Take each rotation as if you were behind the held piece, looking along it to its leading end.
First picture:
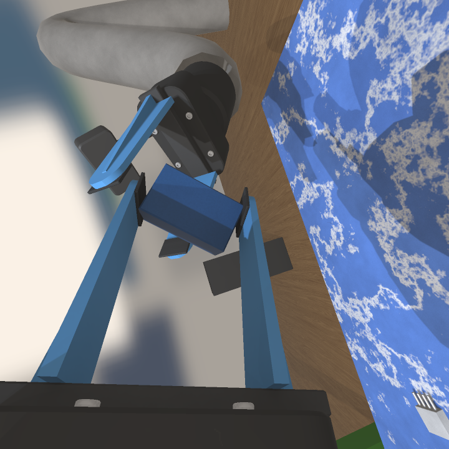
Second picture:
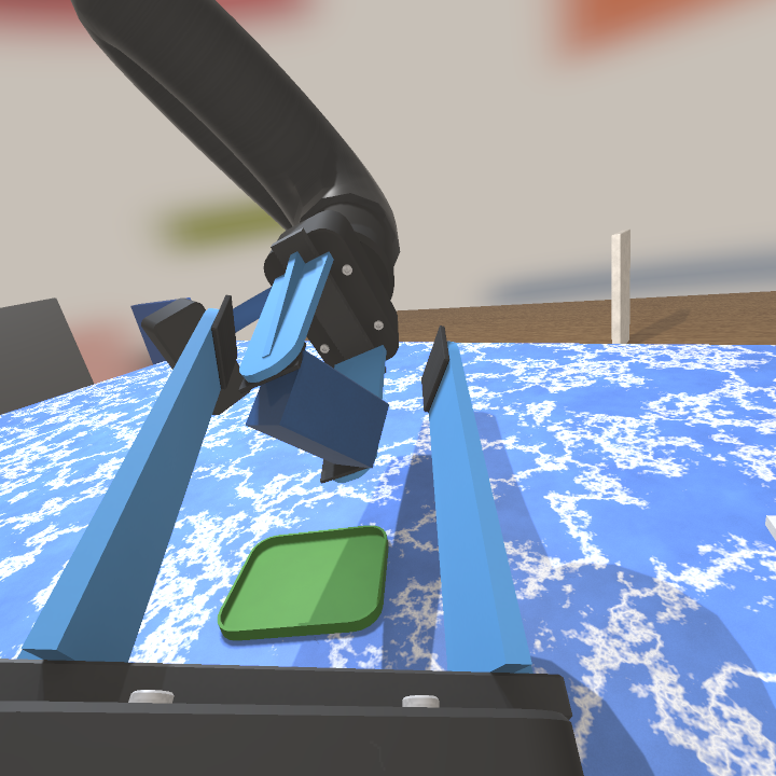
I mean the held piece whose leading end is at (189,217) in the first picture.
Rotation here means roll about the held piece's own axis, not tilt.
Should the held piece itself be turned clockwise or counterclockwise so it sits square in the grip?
counterclockwise
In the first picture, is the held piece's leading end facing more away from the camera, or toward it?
away
